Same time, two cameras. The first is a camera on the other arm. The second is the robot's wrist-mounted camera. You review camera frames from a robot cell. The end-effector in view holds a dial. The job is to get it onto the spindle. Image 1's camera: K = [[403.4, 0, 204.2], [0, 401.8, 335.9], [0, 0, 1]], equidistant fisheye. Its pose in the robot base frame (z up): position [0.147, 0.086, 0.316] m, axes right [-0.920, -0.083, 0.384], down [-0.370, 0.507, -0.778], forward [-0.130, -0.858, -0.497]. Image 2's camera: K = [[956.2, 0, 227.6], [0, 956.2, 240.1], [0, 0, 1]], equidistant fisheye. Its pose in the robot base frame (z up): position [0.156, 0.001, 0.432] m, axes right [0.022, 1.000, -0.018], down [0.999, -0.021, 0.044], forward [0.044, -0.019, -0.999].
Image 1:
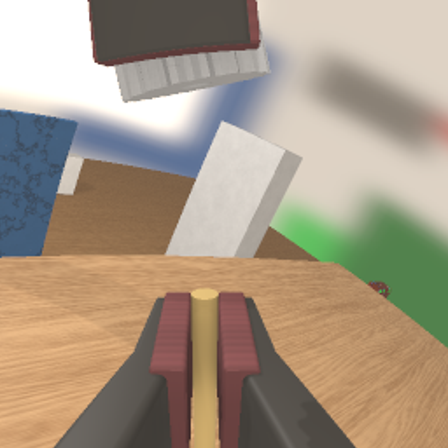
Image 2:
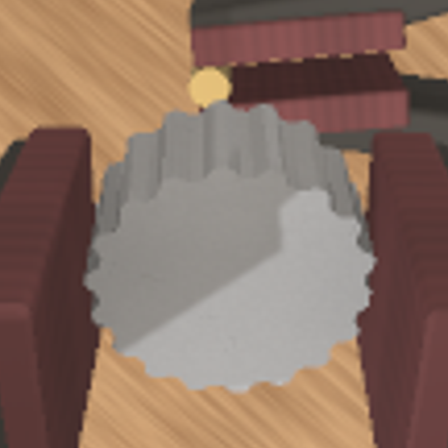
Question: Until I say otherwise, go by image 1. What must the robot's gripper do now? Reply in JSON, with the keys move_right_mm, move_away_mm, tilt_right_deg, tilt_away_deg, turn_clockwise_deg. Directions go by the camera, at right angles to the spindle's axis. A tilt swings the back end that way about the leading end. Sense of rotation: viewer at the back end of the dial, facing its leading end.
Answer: {"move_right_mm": 1.7, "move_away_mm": 3.2, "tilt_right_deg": 12, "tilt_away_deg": 1, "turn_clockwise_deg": 0}
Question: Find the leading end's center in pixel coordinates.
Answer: (196, 85)
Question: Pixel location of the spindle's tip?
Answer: (204, 293)
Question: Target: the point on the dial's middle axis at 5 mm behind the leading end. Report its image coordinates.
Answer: (191, 63)
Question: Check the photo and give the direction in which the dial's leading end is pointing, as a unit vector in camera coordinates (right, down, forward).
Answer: [0.20, 0.84, 0.51]
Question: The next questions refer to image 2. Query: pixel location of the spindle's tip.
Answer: (209, 88)
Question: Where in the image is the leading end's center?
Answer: (227, 216)
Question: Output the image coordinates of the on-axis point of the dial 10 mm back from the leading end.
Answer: (230, 270)
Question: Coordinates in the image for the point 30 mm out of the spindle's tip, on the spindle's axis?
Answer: (203, 149)
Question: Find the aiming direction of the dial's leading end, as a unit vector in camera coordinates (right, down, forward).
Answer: [-0.03, -0.60, 0.80]
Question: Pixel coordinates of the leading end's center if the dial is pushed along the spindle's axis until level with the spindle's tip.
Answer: (230, 96)
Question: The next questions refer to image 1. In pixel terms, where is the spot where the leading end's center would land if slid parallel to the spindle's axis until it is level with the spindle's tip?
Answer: (197, 299)
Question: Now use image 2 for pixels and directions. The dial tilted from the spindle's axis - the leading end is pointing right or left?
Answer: left
